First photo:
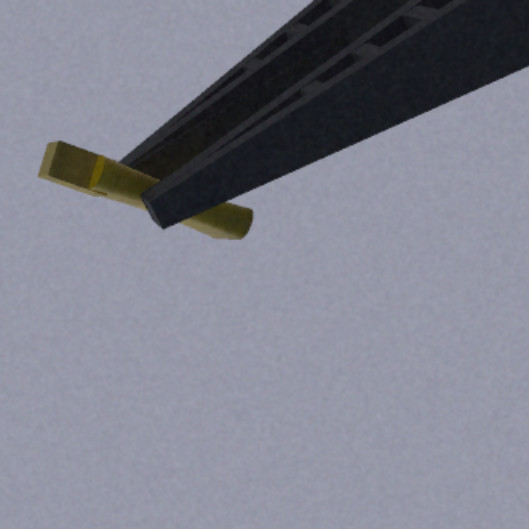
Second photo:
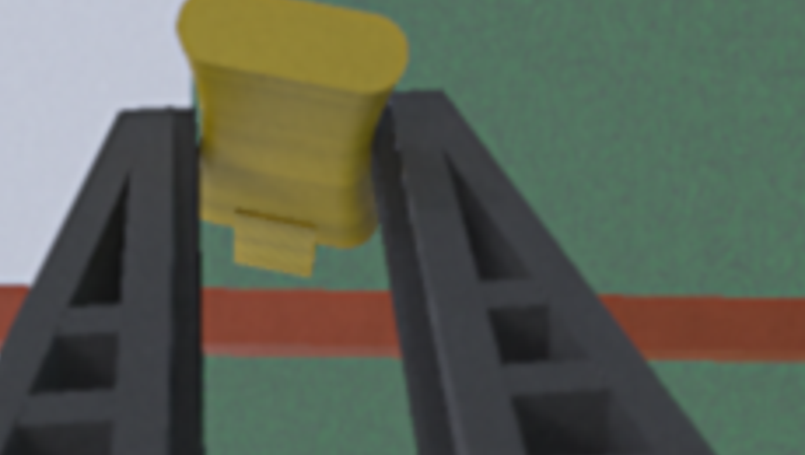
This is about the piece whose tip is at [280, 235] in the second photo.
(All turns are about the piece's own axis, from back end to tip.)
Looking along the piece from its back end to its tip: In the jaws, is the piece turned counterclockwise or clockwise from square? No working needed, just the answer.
Clockwise

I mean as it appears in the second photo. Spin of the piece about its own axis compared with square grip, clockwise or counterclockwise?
Clockwise

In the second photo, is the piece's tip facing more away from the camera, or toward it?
Away
